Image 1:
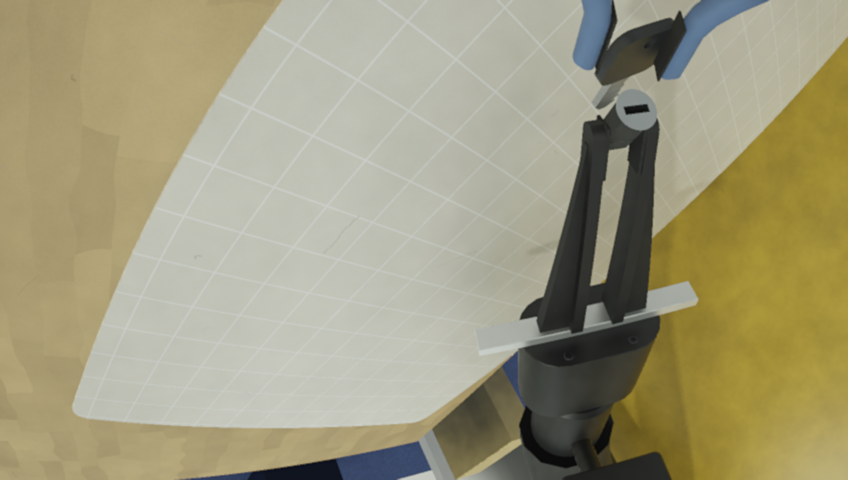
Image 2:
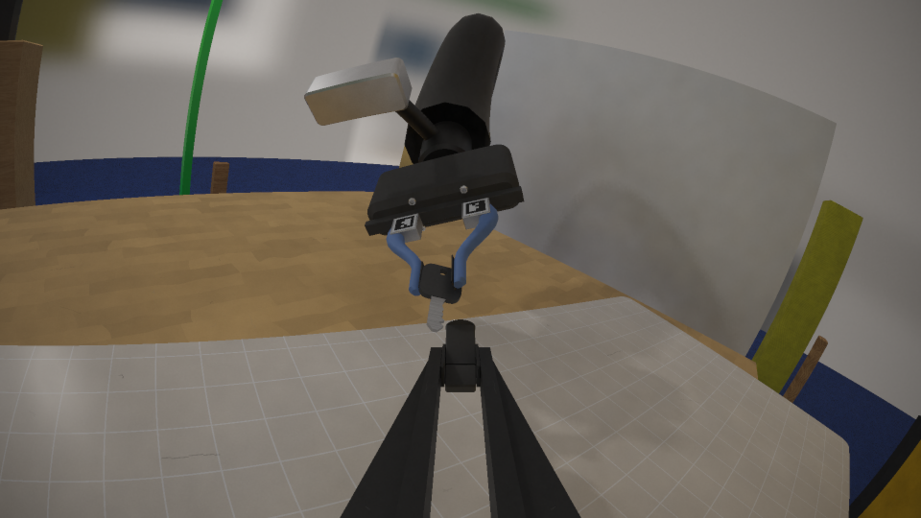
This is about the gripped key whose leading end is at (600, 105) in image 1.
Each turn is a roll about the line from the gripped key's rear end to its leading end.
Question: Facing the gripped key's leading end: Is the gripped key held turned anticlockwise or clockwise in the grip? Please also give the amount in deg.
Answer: clockwise, 30°

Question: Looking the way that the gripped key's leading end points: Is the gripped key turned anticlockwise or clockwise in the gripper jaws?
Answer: anticlockwise

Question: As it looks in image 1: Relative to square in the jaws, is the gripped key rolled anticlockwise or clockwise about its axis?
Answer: anticlockwise
